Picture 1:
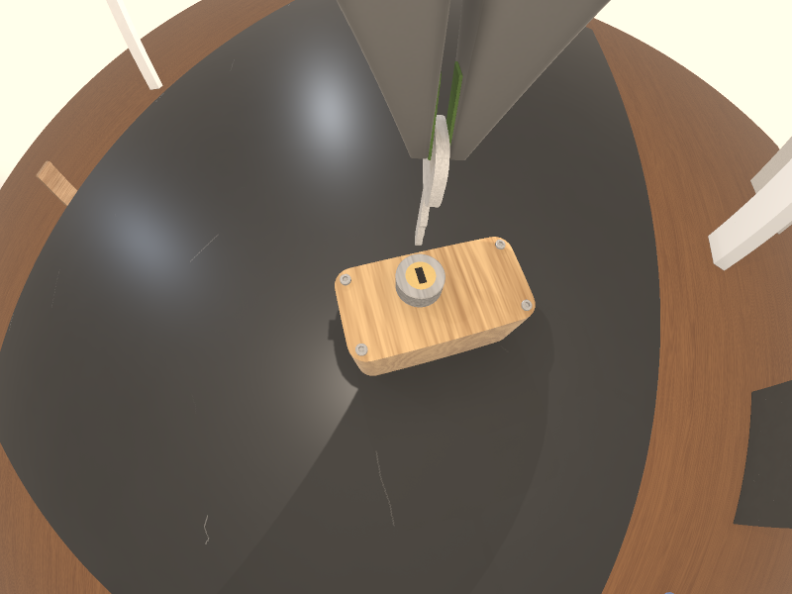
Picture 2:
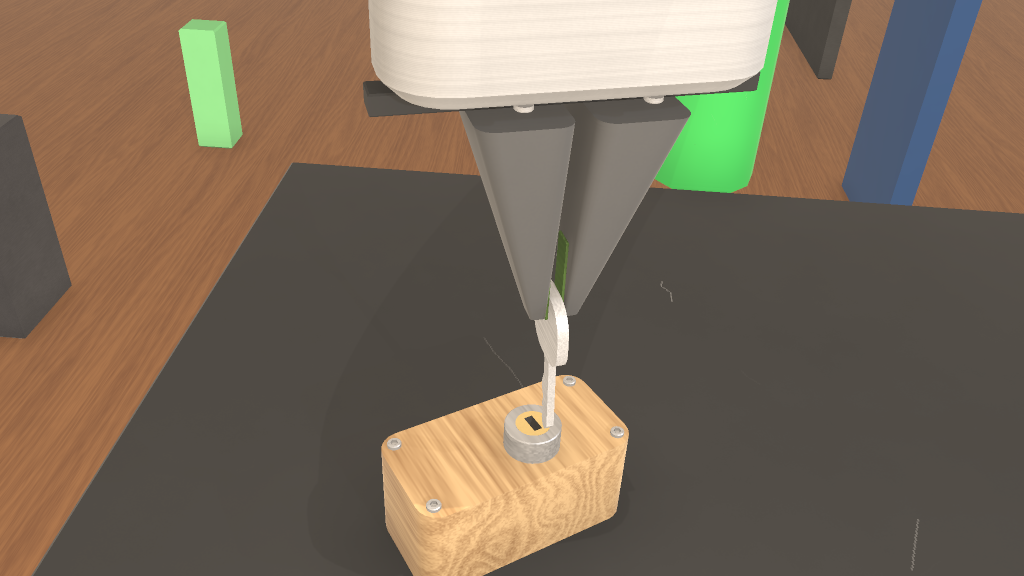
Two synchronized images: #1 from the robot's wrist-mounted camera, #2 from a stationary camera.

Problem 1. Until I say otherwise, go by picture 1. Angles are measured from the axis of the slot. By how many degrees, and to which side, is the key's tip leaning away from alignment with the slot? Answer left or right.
2 degrees, left
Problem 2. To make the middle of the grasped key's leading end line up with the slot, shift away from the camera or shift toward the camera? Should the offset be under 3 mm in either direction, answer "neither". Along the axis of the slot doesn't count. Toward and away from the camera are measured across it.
Toward
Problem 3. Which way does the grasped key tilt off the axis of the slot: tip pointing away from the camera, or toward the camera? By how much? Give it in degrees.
Toward, 1°
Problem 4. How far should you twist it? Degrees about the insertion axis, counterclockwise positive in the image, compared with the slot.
+15
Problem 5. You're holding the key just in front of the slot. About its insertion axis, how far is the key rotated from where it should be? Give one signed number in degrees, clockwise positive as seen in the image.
+15°
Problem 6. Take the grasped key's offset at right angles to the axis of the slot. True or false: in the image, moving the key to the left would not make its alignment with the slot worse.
False
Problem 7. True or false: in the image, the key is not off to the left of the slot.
False
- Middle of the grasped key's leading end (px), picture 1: (417, 243)
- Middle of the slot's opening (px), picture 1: (420, 275)
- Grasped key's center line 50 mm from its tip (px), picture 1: (436, 148)
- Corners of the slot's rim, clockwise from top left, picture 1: (414, 268), (421, 266), (427, 282), (419, 284)
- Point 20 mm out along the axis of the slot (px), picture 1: (424, 250)
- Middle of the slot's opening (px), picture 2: (533, 423)
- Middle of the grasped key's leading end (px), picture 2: (546, 425)
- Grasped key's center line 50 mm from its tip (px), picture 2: (551, 310)
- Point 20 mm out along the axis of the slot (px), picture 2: (536, 380)
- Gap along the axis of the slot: 8.1 mm
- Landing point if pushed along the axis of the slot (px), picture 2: (545, 442)
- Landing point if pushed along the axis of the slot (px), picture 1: (416, 253)
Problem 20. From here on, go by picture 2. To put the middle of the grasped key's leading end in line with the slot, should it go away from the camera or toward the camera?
Away
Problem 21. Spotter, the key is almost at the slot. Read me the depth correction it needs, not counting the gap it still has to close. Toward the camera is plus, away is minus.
-9.3 mm
